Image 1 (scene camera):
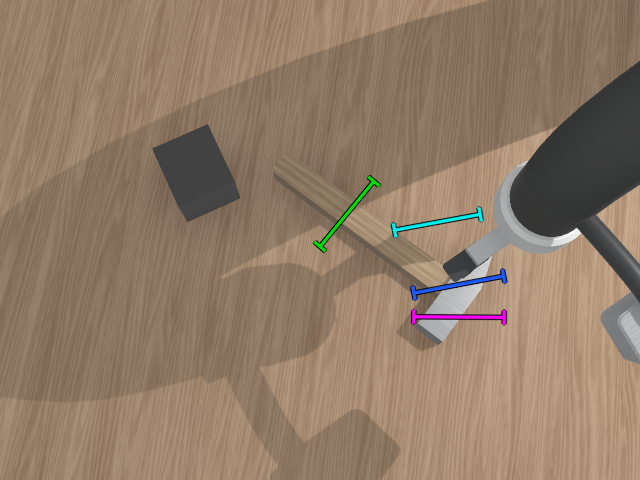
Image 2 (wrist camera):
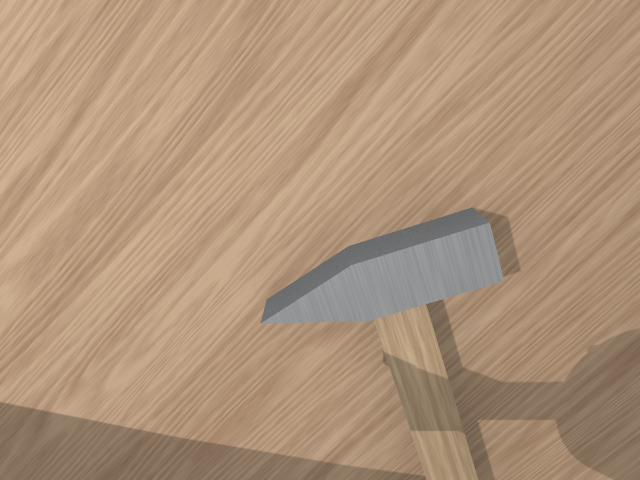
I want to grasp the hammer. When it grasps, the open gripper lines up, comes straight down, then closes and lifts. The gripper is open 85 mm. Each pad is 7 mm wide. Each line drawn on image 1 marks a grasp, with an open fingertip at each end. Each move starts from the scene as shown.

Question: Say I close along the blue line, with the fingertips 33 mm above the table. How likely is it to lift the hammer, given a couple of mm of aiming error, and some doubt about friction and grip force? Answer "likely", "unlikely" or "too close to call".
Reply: unlikely

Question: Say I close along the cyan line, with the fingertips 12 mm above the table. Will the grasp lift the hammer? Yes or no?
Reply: No
